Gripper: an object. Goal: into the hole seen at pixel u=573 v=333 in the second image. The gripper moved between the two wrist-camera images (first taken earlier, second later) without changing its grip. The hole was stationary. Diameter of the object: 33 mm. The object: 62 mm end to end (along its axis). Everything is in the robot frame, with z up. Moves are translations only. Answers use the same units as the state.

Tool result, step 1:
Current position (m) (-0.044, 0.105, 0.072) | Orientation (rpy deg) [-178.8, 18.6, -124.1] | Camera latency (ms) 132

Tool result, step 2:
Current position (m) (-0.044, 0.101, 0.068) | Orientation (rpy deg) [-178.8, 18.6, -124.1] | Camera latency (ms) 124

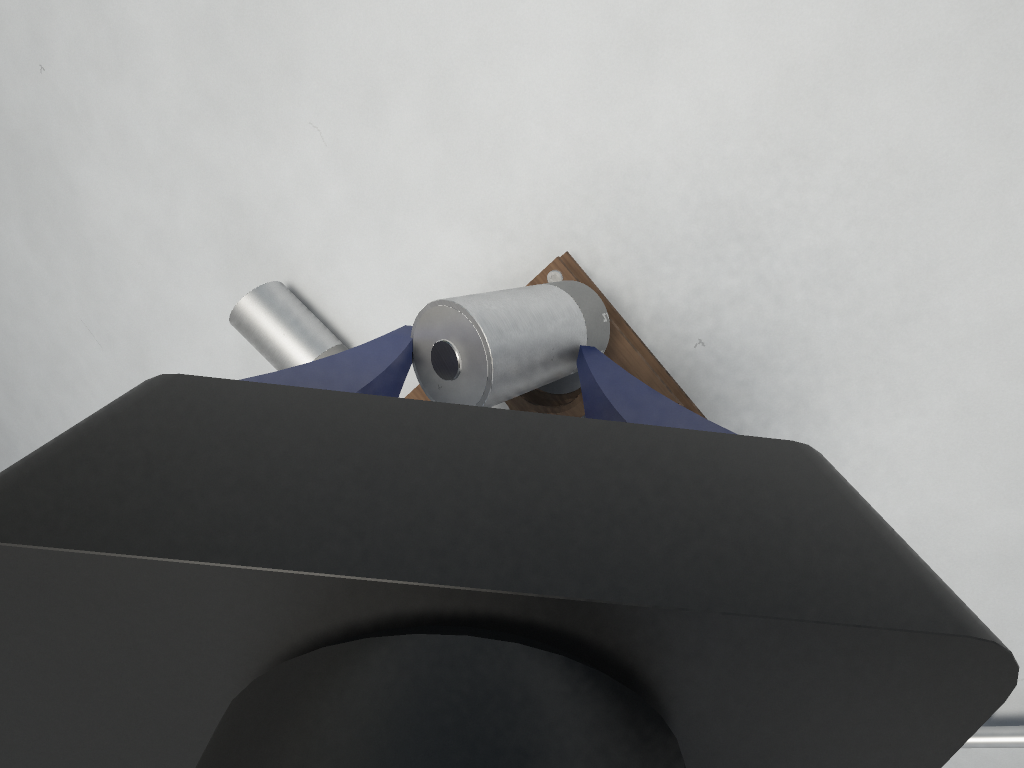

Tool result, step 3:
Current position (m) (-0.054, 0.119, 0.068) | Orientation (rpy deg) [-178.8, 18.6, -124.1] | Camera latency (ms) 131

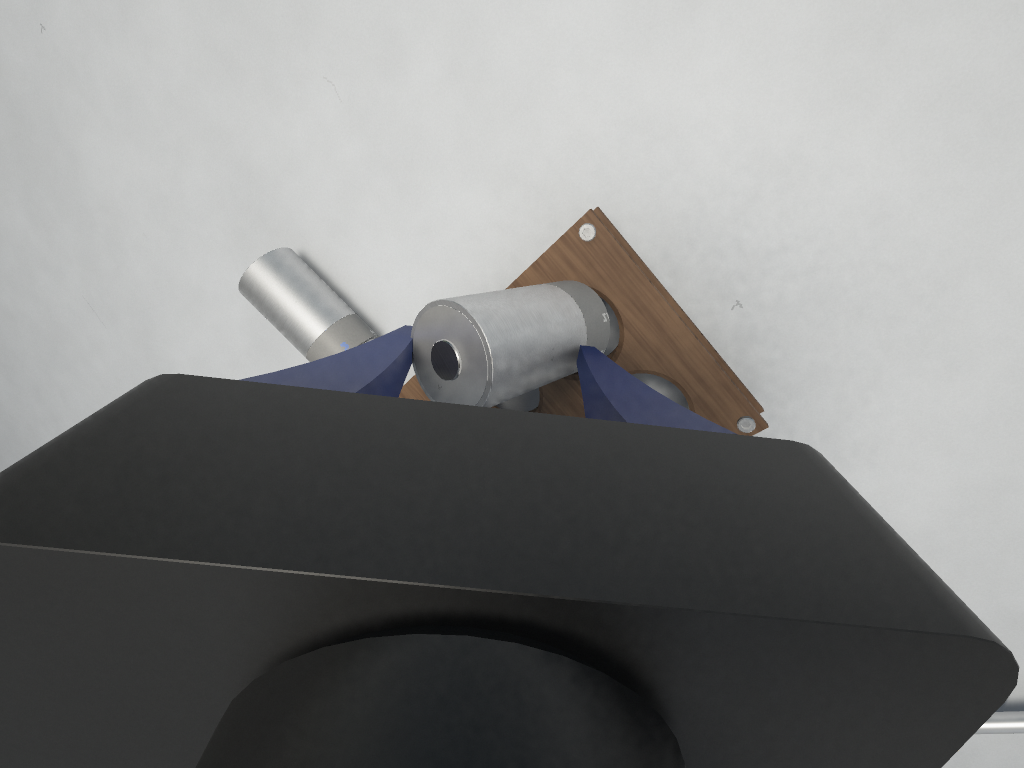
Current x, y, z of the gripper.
(-0.054, 0.119, 0.068)
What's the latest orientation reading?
[-178.8, 18.6, -124.1]
